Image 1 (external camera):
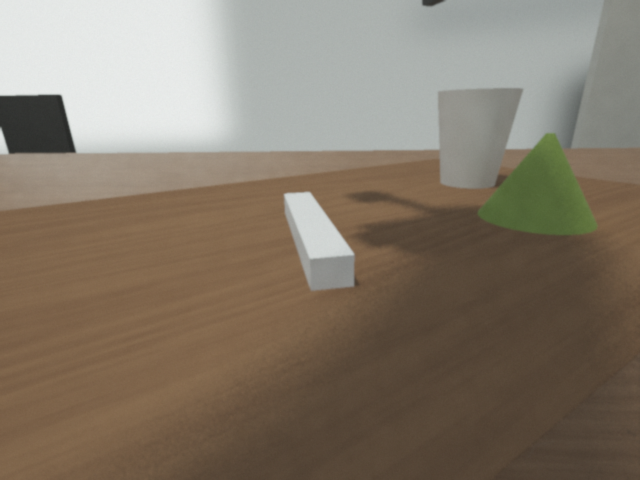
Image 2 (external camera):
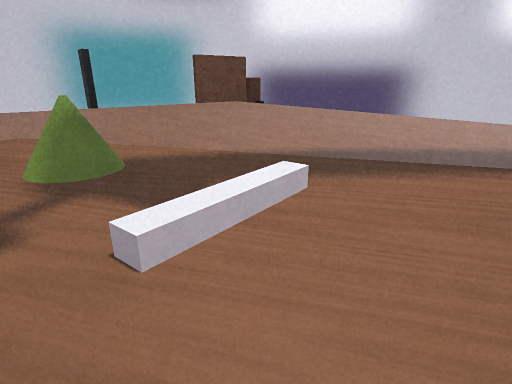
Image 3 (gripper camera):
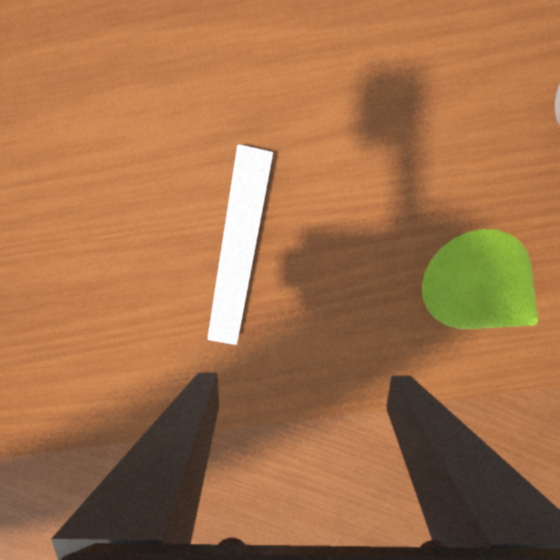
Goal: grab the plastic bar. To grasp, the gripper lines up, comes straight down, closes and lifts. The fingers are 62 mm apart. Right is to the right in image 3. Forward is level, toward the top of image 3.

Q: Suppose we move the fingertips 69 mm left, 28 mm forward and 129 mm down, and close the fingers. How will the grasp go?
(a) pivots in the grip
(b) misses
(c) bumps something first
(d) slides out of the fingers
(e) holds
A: c
